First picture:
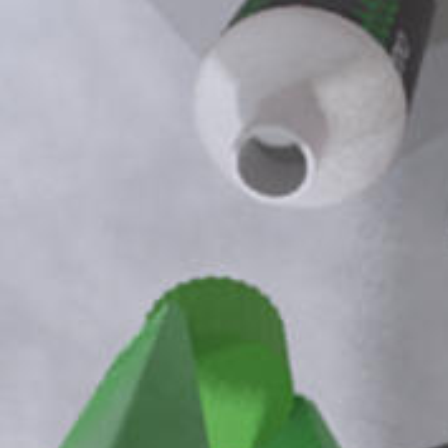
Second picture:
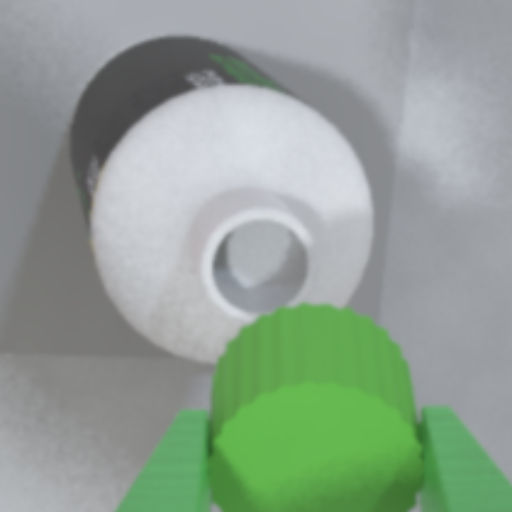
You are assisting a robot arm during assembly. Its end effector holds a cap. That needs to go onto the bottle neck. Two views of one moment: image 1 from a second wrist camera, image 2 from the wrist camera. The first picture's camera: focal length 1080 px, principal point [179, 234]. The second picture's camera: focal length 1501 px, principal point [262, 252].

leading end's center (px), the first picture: [213, 337]
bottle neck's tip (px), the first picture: [271, 165]
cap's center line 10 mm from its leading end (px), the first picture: [215, 373]
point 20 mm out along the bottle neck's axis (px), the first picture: [249, 212]
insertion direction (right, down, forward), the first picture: [0.28, -0.50, 0.82]
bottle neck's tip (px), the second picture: [260, 266]
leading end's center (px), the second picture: [311, 389]
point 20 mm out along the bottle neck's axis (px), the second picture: [284, 303]
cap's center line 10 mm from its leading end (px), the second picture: [314, 439]
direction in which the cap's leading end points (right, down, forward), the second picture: [0.00, -0.46, 0.89]
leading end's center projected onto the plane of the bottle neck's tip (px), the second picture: [237, 266]
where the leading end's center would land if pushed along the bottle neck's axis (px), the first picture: [283, 177]

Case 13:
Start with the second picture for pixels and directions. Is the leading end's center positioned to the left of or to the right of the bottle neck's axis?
left

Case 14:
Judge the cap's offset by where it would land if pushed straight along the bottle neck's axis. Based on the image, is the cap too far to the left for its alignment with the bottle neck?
Yes

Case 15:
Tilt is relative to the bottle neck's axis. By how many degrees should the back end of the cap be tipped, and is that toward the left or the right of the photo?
9°, toward the right.

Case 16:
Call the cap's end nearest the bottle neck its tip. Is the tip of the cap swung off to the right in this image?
Yes.

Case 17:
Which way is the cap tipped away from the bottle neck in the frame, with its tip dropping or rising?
rising

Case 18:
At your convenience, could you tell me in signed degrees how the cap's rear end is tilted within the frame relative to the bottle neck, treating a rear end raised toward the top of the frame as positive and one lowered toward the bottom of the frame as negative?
-13°
